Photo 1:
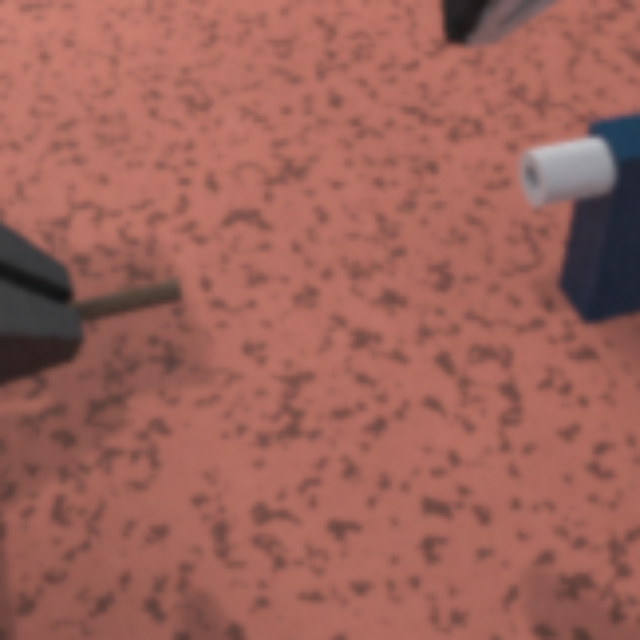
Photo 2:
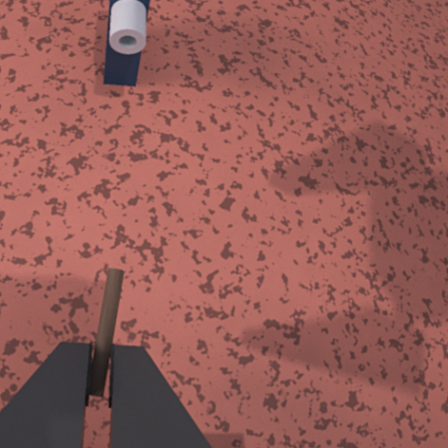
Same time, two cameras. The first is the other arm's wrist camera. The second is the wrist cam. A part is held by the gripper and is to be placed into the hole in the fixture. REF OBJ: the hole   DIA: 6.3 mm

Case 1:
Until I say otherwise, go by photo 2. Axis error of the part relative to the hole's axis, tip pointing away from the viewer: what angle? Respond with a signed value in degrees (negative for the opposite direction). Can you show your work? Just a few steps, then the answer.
If it were straight, the part would be seen about 71° from end-on
It's seen about 78° from end-on
Its rear end leans 78 - 71 = 7° away from the viewer, so its tip points toward the viewer
=> -7
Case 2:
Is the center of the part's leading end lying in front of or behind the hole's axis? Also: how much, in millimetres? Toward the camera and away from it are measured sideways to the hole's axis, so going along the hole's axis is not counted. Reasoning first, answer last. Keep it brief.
Photo 2: tip at (116, 270), hole at (127, 41)
Photo 1: tip at (180, 289), hole at (531, 179)
Let g be the gap along the axis, d the offset away from photo 2's camera, and s the offset to the right in photo 2
s ≈ -0.5 mm
In photo 2 it looks 64.3 mm out along the axis: 0.71 g + 0.7 d = 64.3
In photo 1 it looks 7.9 mm across the axis (down is positive): 0.77 d + 0.64 s = 7.9
Solving: g = 80.0 mm, d = 10.7 mm
=> 10.7 mm behind
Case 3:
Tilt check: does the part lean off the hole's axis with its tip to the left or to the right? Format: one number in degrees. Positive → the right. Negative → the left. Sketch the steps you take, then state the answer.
Tip at (116, 270)
30 mm back along its center line: (98, 372)
If it were straight, that would be at (110, 373)
The difference has a component of 12.0 px to the left
At about 3.58 px/mm, that's 12.0 / 3.58 = 3.4 mm
Its rear end leans asin(3.4 / 30) = 7° that way, so its tip points to the right
=> 7
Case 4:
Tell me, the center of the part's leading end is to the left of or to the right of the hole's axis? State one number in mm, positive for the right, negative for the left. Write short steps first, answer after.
Tip at (116, 270), hole at (127, 41)
Gap along the axis ≈ 80.0 mm
Pushed straight in, it lands at (125, 61)
Its miss has a component of 1.5 px to the left
Scale that way ≈ 2.83 px/mm
Offset = 1.5 / 2.83 = 0.5 mm
=> -0.5
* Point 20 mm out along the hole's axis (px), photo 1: (447, 196)
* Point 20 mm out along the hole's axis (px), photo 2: (126, 84)
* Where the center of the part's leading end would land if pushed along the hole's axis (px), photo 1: (526, 216)
